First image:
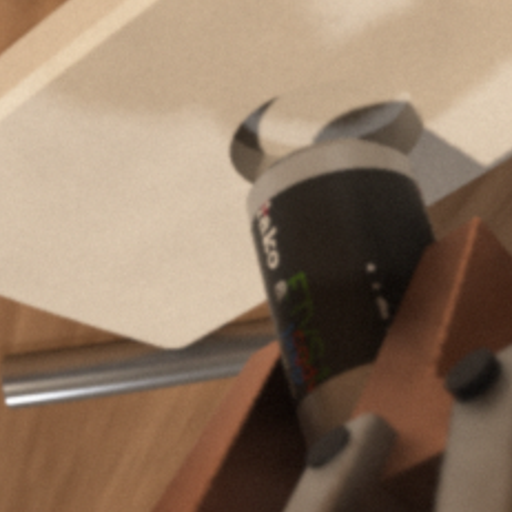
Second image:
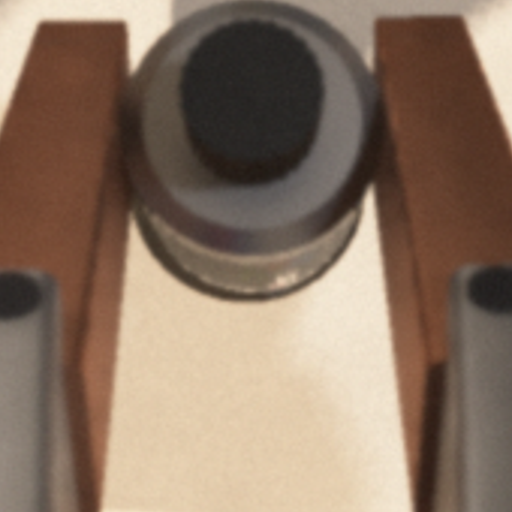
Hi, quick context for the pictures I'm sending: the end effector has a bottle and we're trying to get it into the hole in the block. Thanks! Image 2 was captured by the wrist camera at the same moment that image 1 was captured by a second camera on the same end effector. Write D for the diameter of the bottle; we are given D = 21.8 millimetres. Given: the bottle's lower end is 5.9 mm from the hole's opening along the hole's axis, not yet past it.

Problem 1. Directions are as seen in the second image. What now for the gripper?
It's lined up and straight, so push it straight in.
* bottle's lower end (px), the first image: (327, 178)
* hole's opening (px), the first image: (327, 140)
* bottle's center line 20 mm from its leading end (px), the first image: (368, 322)
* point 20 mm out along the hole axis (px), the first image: (363, 277)
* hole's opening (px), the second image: (247, 184)
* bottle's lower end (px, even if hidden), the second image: (253, 189)
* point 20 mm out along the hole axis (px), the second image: (247, 157)
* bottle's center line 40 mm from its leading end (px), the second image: (252, 111)
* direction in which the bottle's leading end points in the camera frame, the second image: [0.01, 0.31, 0.95]
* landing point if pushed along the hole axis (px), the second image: (253, 196)
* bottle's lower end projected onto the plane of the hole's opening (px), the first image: (317, 140)
